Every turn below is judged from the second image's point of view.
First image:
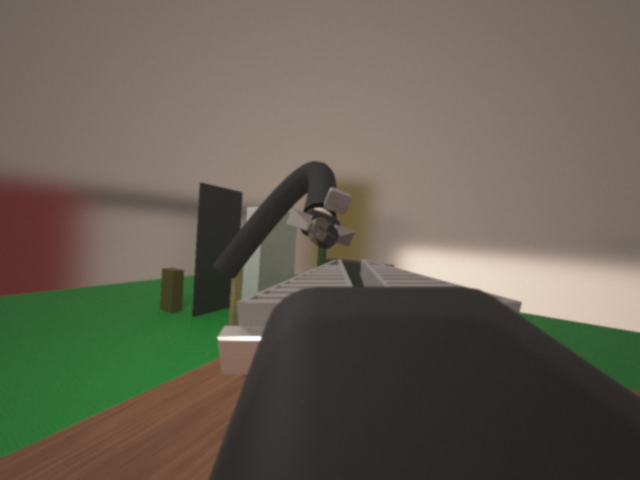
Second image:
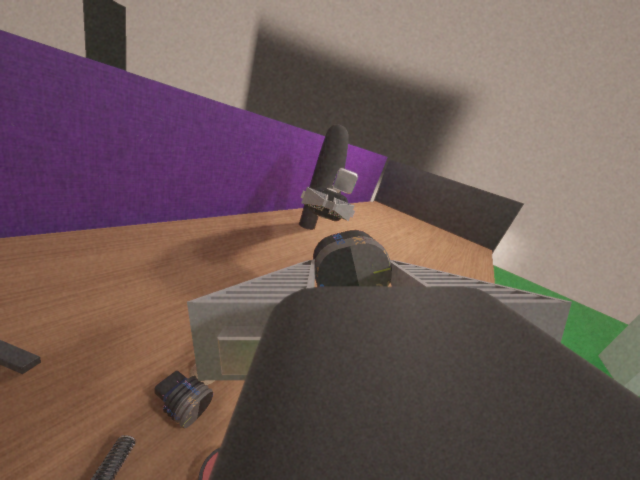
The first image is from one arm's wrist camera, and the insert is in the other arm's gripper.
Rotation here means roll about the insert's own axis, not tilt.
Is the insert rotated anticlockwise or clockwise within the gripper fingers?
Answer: Anticlockwise
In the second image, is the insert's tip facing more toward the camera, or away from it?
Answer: Away
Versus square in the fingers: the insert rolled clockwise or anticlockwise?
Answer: Anticlockwise
